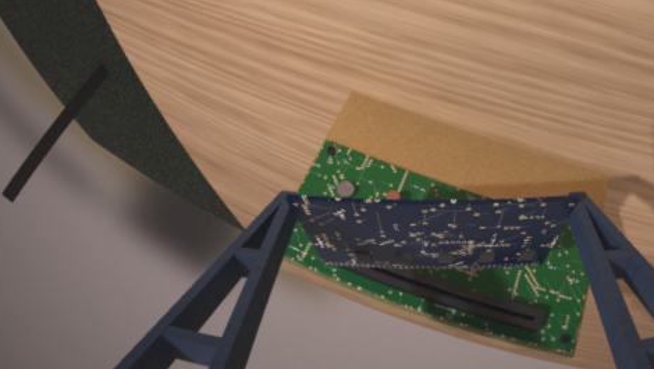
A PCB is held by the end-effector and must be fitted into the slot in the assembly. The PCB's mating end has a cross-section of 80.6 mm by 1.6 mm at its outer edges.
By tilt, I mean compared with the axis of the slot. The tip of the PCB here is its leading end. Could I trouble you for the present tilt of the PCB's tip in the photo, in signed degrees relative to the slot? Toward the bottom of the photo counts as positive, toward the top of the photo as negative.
+4°
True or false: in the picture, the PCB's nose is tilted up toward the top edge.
False
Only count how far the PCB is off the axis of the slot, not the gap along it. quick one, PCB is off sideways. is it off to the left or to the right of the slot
to the left
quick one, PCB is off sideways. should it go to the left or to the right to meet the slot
to the right
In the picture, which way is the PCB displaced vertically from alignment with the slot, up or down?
Up
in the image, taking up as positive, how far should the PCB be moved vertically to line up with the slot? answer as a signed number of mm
-5.2 mm
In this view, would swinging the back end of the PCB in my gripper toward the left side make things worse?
Yes
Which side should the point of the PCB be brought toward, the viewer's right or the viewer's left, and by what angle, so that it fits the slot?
The viewer's left, 6°
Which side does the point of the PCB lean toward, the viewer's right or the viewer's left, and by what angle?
The viewer's right, 6°
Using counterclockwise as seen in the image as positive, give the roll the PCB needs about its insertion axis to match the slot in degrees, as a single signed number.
-19
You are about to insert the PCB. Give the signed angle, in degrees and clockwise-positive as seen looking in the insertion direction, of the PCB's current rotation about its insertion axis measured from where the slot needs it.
-19°
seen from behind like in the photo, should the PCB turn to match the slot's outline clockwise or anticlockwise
clockwise
